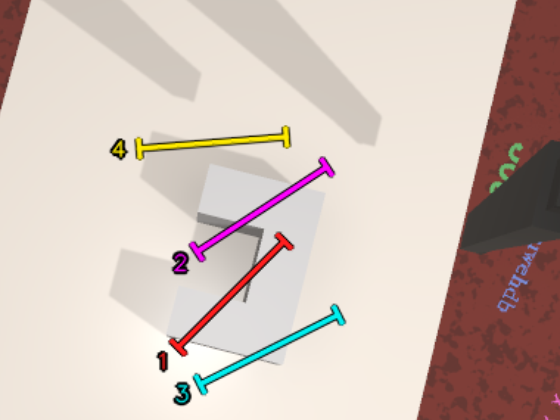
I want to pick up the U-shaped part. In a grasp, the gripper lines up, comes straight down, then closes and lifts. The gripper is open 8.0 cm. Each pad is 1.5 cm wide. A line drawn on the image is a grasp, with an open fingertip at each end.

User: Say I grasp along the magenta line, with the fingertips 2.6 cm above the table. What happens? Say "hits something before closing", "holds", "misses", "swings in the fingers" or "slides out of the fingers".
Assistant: holds
